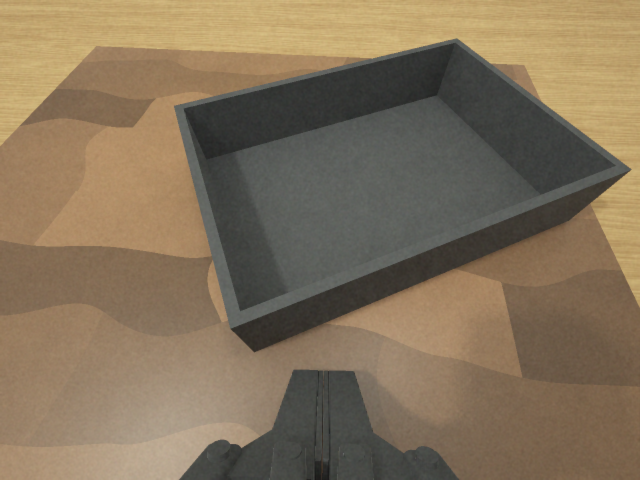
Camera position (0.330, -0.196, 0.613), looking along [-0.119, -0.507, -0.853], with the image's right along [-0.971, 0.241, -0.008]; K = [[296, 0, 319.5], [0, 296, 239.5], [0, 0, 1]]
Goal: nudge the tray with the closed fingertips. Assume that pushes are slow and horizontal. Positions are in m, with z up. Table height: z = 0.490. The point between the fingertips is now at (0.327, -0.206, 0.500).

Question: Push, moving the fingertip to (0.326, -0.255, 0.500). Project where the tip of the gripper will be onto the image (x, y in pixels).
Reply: (297, 262)

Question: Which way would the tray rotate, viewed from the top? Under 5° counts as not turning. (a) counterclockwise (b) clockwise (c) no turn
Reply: b

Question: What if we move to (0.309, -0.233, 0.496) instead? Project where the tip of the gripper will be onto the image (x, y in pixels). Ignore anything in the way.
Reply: (350, 305)

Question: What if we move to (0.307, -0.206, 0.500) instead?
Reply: (378, 370)
